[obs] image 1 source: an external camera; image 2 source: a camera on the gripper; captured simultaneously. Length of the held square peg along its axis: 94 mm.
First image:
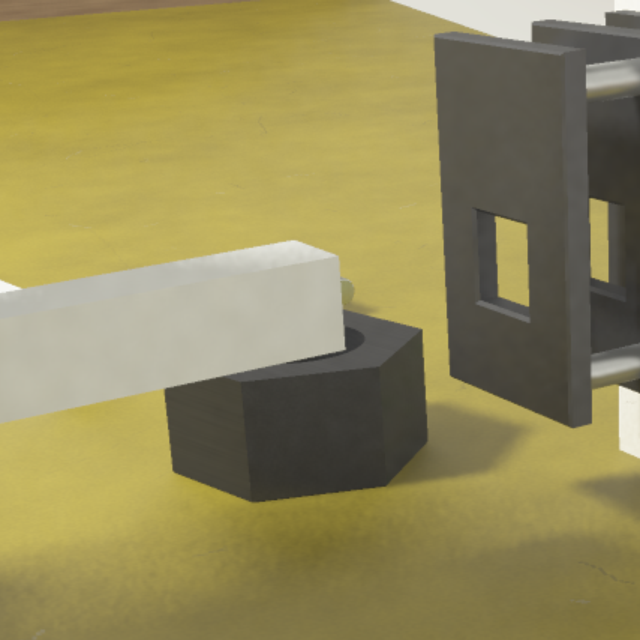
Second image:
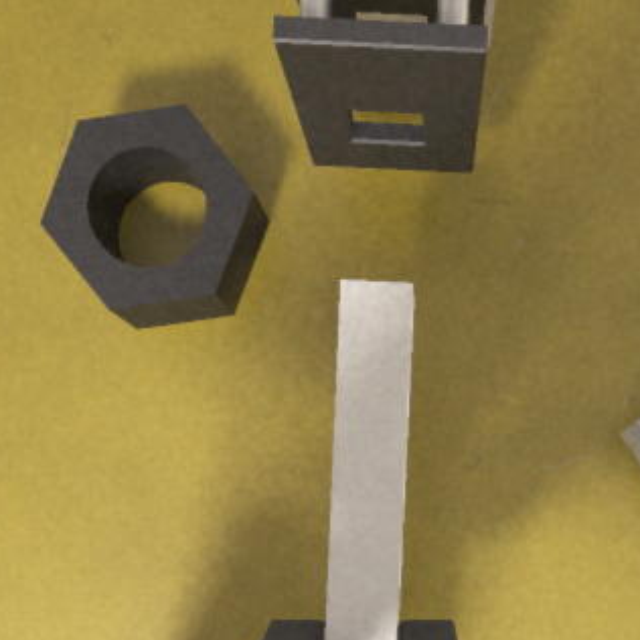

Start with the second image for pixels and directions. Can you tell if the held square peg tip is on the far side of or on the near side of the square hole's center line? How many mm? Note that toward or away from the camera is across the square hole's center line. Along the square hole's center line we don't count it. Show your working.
The second image: leading end at (378, 290), square hole at (386, 128)
The first image: leading end at (319, 294), square hole at (500, 264)
Let g be the gap along the axis, d the offset away from the second image's camera, and s the offset to the right in the second image
s ≈ -0.1 mm
In the second image it looks 27.0 mm out along the axis: 0.93 g + 0.37 d = 27.0
In the first image it looks -0.8 mm across the axis (down is positive): 0.94 d + 0.34 s = -0.8
Solving: g = 29.4 mm, d = -0.8 mm
=> near side, 0.8 mm

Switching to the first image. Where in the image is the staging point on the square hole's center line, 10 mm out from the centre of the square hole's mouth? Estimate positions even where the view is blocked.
(440, 276)

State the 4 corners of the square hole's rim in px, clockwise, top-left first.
(473, 211), (524, 225), (527, 318), (477, 300)

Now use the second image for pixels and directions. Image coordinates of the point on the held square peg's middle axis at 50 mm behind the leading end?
(366, 561)

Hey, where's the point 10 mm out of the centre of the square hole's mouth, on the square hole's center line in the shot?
(383, 184)

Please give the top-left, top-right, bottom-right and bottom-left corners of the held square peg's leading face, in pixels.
(340, 279), (412, 283), (414, 300), (346, 296)

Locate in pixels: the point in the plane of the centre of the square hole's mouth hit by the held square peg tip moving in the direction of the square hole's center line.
(386, 127)

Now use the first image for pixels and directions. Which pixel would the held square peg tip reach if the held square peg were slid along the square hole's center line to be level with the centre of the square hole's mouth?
(499, 259)

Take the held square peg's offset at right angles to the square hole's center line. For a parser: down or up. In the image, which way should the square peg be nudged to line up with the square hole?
down

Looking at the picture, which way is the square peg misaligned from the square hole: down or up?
Up
